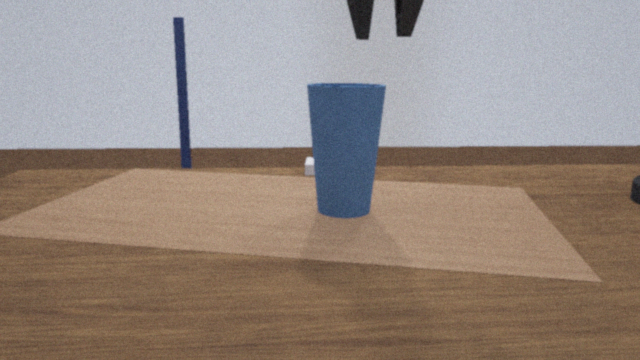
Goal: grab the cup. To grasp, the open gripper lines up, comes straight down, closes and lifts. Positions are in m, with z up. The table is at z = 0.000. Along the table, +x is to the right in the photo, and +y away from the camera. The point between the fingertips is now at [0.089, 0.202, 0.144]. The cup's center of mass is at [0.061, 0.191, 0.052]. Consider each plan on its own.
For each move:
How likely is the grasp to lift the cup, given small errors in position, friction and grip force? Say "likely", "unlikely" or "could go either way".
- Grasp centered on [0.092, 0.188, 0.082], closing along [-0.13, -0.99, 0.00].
unlikely
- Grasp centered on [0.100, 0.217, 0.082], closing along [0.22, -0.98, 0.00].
unlikely
